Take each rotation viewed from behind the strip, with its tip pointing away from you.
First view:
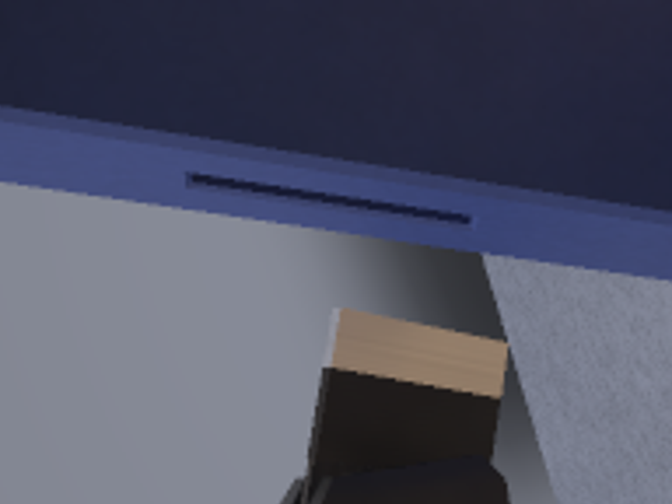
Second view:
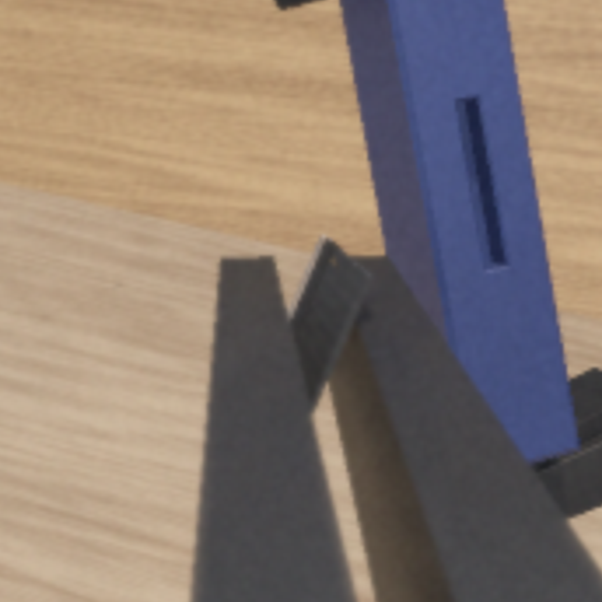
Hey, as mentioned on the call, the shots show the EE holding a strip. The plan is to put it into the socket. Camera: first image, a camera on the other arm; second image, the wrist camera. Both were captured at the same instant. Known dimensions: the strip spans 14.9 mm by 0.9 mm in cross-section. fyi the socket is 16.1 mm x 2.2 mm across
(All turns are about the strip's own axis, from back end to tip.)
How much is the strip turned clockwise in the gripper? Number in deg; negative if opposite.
23

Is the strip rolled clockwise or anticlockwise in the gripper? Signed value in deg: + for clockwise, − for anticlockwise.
23
